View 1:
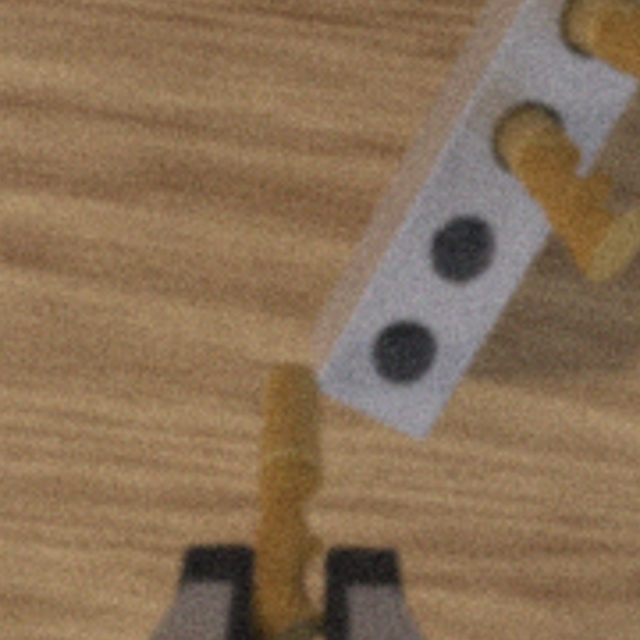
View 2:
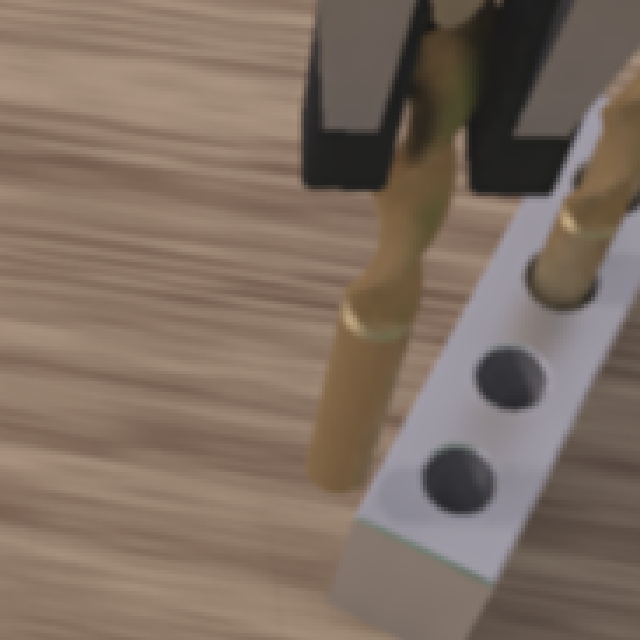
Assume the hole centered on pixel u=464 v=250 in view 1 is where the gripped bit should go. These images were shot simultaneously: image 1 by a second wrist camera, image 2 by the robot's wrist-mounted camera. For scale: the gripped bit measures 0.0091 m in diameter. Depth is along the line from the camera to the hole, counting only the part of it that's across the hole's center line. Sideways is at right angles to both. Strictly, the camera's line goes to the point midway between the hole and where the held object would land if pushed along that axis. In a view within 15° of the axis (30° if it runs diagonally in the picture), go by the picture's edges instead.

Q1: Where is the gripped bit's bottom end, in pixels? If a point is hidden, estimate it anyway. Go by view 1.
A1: x=292, y=386
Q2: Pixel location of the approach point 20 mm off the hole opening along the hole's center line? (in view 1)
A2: x=476, y=279
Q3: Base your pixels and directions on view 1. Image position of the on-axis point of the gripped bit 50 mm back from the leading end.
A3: x=290, y=487
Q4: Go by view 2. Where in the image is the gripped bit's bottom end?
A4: x=337, y=467
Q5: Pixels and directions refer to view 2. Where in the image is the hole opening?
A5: x=511, y=376
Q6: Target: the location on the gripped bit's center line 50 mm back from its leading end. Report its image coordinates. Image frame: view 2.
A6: x=384, y=287
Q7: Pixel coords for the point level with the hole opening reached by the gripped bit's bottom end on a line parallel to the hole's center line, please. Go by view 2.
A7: x=330, y=493
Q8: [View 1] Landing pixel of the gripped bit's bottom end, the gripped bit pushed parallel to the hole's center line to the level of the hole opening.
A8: x=292, y=369
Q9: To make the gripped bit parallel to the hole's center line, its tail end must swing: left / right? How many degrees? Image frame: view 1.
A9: left, 1°
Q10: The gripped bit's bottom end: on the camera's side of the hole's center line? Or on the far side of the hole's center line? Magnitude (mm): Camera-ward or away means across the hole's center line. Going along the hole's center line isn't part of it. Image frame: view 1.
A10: far side, 14 mm
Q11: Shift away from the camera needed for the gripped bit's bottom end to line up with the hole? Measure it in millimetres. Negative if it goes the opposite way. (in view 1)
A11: -14
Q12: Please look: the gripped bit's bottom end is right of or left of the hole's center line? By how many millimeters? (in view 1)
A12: left, 31 mm
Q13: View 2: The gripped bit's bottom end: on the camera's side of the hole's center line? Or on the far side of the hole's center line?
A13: camera's side
